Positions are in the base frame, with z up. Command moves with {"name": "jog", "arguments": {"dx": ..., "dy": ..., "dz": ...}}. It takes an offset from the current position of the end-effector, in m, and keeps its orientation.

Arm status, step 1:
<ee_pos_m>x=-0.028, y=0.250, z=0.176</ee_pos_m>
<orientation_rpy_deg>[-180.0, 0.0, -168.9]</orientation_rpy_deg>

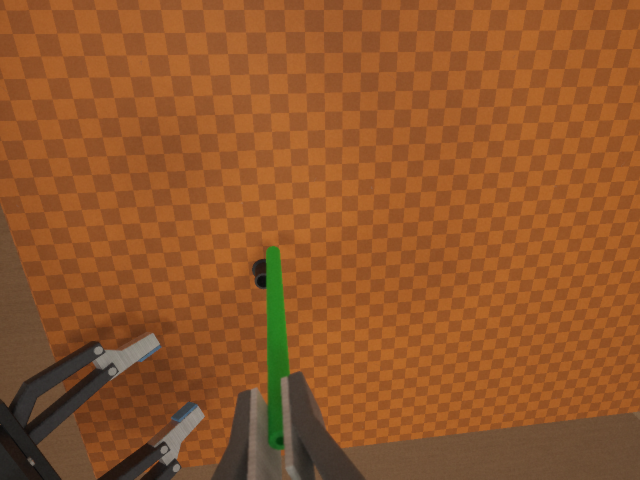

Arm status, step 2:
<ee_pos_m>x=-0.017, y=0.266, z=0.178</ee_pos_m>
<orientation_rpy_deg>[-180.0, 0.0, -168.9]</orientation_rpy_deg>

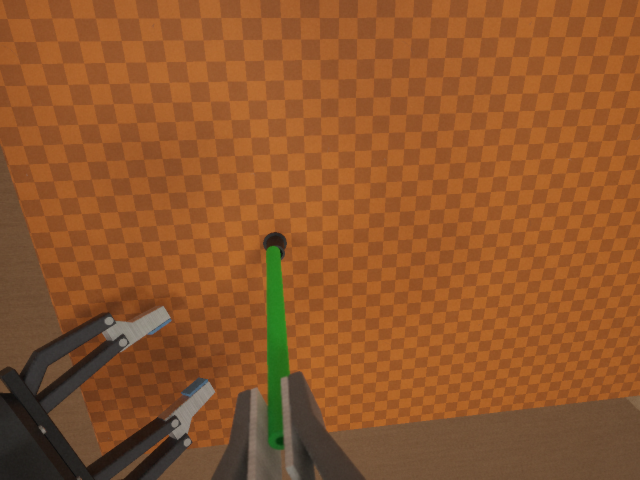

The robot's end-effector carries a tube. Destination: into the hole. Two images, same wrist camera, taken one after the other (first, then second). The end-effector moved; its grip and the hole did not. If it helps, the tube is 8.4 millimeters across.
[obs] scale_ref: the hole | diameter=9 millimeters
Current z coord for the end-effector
0.178
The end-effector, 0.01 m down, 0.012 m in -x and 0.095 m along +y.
{"name": "jog", "arguments": {"dx": -0.012, "dy": 0.095, "dz": -0.010}}
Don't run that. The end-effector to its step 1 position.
{"name": "jog", "arguments": {"dx": -0.011, "dy": -0.016, "dz": -0.002}}
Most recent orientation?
[-180.0, 0.0, -168.9]
